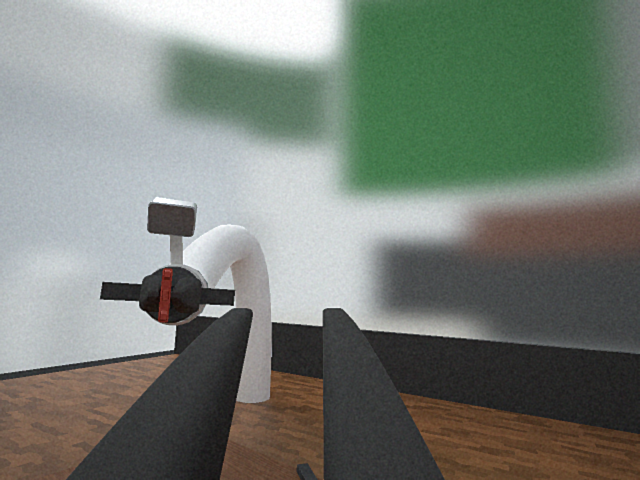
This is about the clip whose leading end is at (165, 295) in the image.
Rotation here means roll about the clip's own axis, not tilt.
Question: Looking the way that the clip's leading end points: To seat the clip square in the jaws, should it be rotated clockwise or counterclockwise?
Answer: Counterclockwise

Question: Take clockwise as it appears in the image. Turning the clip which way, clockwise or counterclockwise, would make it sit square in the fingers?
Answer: Clockwise
